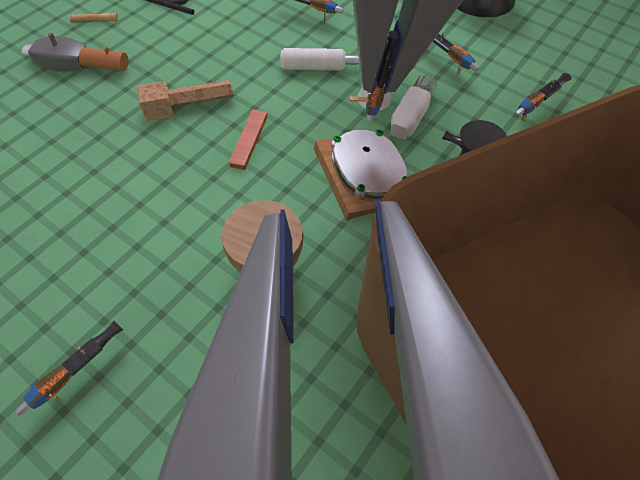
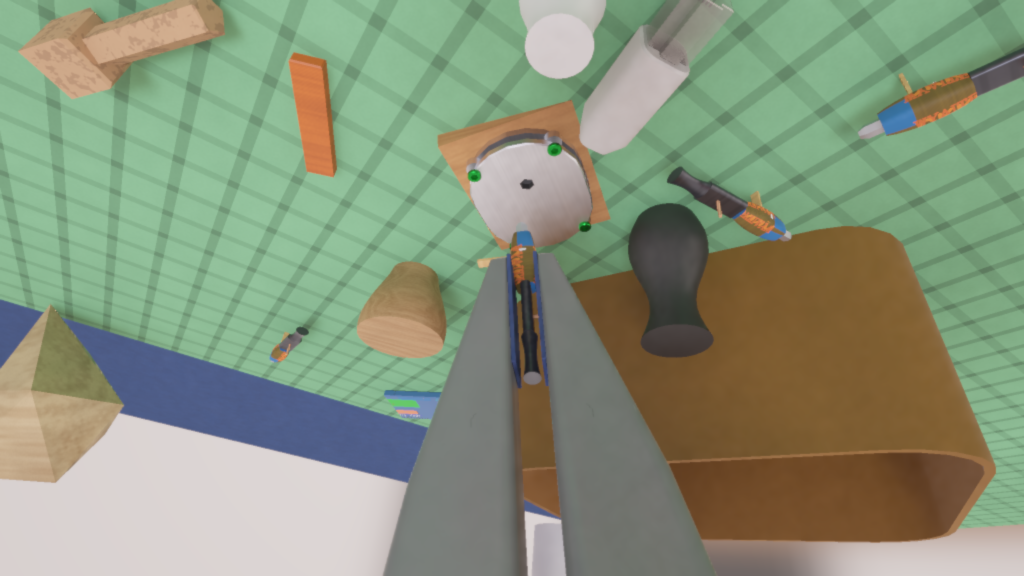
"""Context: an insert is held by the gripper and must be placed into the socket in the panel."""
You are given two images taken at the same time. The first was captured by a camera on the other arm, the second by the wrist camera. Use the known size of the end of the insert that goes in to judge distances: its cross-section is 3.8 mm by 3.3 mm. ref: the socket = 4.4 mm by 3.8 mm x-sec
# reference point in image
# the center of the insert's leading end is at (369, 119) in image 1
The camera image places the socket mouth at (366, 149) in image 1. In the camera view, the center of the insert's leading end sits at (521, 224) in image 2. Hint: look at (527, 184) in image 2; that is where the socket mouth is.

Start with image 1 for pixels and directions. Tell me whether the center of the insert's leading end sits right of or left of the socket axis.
left
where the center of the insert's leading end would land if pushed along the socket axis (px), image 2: (518, 179)
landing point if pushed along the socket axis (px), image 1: (361, 145)
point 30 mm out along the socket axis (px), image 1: (379, 105)
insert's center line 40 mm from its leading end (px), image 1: (388, 51)
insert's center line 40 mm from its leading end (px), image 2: (530, 346)

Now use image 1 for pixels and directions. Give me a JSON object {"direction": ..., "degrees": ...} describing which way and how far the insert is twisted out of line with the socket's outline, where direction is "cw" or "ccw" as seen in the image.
{"direction": "cw", "degrees": 13.7}

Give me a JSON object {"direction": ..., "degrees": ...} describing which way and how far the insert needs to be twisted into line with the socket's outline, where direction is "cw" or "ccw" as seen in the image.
{"direction": "ccw", "degrees": 13.7}

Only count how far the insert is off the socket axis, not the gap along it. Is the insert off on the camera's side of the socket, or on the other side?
the other side

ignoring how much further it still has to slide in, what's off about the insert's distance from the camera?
it's too far
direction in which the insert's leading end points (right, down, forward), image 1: [-0.14, 0.57, 0.81]
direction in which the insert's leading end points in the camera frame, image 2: [-0.04, -0.80, 0.60]
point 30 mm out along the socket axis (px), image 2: (533, 258)
